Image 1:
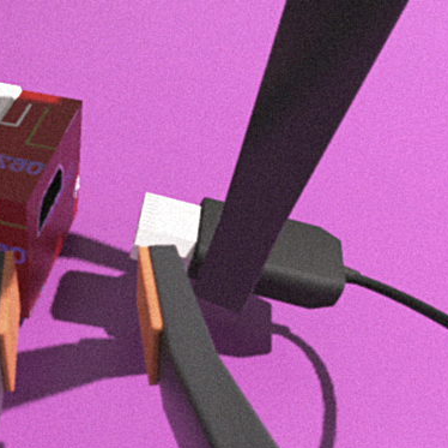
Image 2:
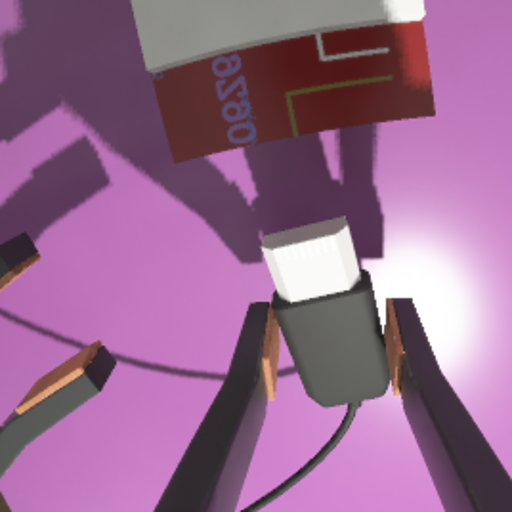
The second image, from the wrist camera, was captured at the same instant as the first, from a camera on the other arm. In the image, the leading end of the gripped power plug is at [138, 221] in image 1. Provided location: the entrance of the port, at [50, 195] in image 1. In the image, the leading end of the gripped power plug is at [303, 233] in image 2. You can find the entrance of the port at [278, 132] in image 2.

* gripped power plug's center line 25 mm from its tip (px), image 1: [227, 244]
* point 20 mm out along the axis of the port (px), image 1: [121, 210]
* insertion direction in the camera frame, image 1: [-0.96, -0.22, 0.16]
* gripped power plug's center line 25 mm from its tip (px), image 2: [328, 314]
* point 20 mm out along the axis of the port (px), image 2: [296, 217]
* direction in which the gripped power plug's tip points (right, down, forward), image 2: [-0.23, -0.75, -0.62]
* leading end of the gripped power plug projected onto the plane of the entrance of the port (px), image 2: [282, 130]
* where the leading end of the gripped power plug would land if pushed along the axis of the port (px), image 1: [51, 203]
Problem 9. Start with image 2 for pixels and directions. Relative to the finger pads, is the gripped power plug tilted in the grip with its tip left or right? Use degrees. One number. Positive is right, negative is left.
-12
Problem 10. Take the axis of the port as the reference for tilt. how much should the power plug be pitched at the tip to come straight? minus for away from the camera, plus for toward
-7°
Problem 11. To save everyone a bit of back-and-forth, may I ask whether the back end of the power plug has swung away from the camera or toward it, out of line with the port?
Away
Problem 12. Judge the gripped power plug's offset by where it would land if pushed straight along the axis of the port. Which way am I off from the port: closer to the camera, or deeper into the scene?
Deeper into the scene.
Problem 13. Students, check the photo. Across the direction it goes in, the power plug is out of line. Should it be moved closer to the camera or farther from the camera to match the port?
Closer
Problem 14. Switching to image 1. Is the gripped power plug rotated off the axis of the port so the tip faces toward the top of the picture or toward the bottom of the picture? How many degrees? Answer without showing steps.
3° up
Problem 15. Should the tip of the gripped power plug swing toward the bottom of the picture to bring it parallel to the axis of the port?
yes
